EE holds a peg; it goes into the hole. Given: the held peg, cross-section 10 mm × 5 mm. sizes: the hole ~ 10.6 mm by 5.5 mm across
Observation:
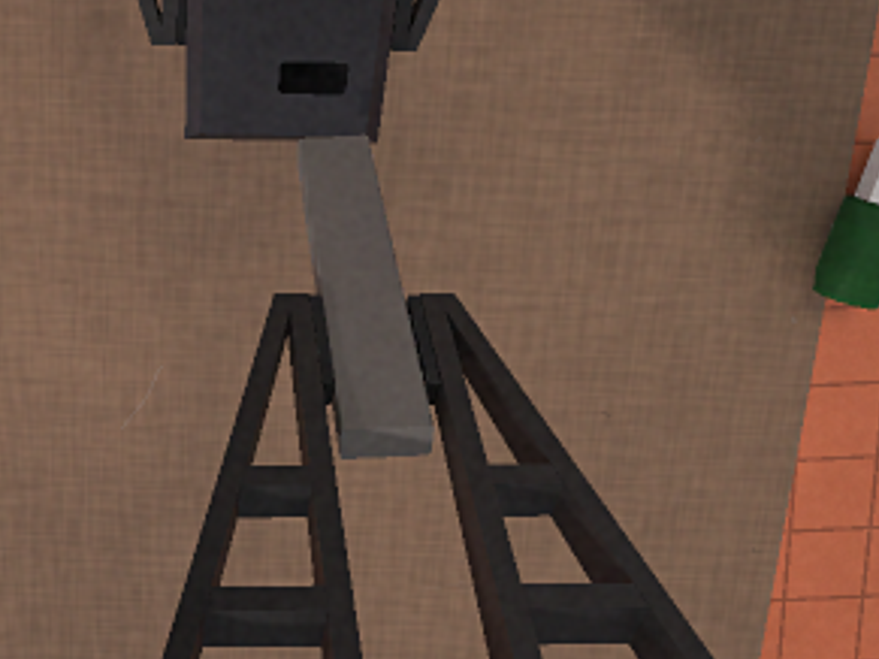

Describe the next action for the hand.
Tilt the peg's tail end 6° towards the camera, pivoting on its tip. Turn it 4° clockwise, as seen from its tail end. Shift the peg 1.2 mm left and 1.8 mm towards the camera. Then push it straight in.
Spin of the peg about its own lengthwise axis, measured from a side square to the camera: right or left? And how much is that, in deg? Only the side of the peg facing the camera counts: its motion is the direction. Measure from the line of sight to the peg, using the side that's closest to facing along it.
right, 10°
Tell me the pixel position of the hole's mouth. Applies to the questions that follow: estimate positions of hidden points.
(313, 78)
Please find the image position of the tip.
(332, 151)
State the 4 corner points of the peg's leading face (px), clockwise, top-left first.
(297, 138), (368, 134), (366, 163), (297, 166)
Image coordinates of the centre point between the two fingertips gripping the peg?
(362, 305)
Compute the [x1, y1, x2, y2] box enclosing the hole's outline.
[277, 61, 349, 95]
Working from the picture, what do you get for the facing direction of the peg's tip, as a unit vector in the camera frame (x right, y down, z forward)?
[-0.02, -0.67, 0.74]
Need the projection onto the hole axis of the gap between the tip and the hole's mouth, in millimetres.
19.0 mm
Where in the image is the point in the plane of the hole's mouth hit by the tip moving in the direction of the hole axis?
(322, 87)
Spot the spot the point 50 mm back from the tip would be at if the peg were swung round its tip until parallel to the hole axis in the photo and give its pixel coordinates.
(371, 392)
